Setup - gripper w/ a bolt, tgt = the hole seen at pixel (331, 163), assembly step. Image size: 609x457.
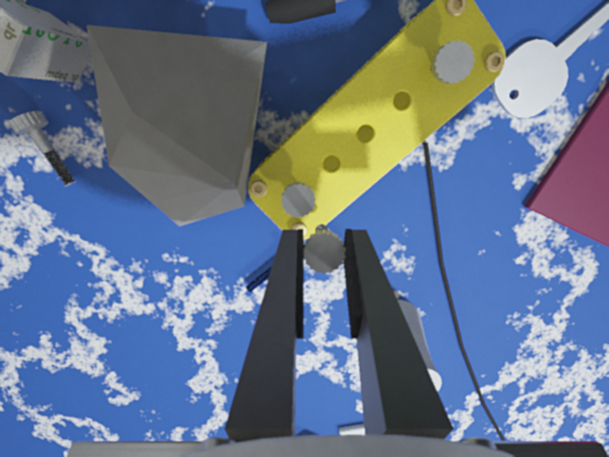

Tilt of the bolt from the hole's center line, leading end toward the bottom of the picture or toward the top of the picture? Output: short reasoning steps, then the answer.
Leading end at (321, 230)
20 mm back along its center line: (323, 245)
If it were straight, that would be at (324, 251)
The difference has a component of 6.6 px toward the top of the picture
At about 3.02 px/mm, that's 6.6 / 3.02 = 2.2 mm
Its tail end leans asin(2.2 / 20) = 6° that way, so its leading end points toward the bottom of the picture
Answer: Down
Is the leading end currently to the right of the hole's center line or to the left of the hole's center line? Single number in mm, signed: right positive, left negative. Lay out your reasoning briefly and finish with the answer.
Leading end at (321, 230), hole at (331, 163)
Gap along the axis ≈ 10.3 mm
Pushed straight in, it lands at (320, 221)
Its miss has a component of 9.8 px left
Scale that way ≈ 2.65 px/mm
Offset = 9.8 / 2.65 = 3.7 mm
Answer: -3.7
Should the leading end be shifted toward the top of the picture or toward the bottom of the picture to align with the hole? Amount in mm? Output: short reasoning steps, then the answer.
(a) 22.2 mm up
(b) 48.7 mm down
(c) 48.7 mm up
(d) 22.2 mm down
Leading end at (321, 230), hole at (331, 163)
Gap along the axis ≈ 10.3 mm
Pushed straight in, it lands at (320, 221)
Its miss has a component of 57.5 px toward the bottom of the picture
Scale that way ≈ 2.59 px/mm
Offset = 57.5 / 2.59 = 22.2 mm
Answer: a
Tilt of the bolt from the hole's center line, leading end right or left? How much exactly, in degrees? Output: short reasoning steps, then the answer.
Leading end at (321, 230)
20 mm back along its center line: (323, 245)
If it were straight, that would be at (324, 251)
The difference has a component of 1.6 px left
At about 3.26 px/mm, that's 1.6 / 3.26 = 0.5 mm
Its tail end leans asin(0.5 / 20) = 1° that way, so its leading end points right
Answer: 1 degree right
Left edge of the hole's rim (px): (323, 163)
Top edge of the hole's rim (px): (331, 155)
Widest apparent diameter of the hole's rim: 17 px
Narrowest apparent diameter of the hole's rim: 16 px
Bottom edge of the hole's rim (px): (331, 172)
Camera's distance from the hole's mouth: 13.4 cm
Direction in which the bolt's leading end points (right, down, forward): [0.02, -0.22, 0.97]
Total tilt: 6 degrees
